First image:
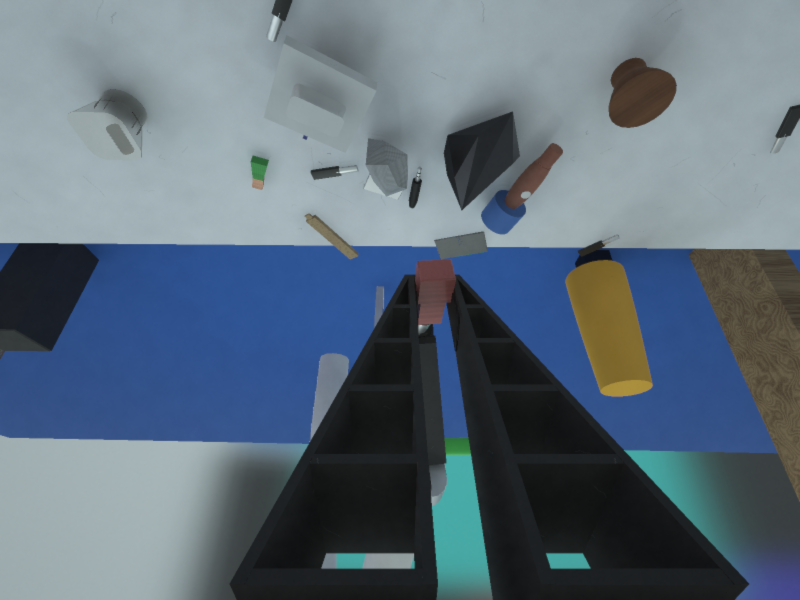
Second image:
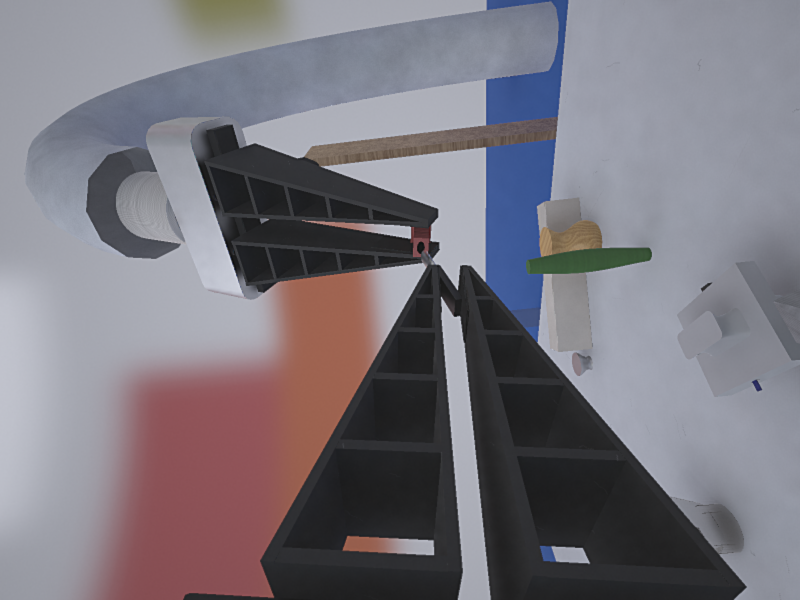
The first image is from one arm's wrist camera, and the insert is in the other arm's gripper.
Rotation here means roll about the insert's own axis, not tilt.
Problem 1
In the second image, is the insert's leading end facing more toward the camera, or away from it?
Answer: away
